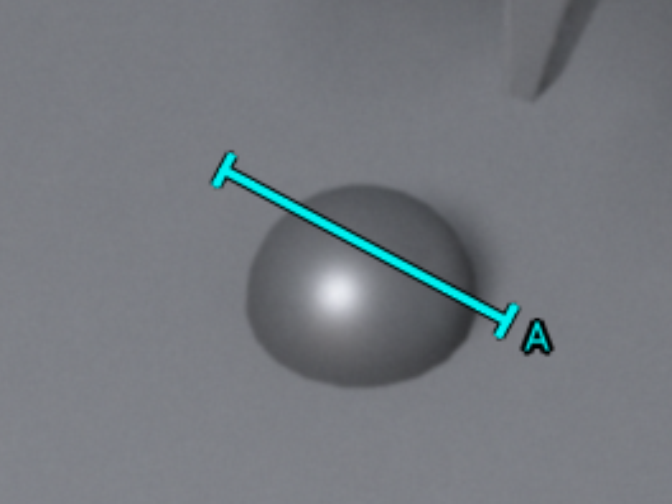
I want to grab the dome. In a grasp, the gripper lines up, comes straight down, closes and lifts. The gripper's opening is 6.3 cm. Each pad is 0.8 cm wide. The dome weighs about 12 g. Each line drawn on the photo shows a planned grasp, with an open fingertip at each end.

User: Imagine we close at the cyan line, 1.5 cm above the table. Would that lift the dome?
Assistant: No.
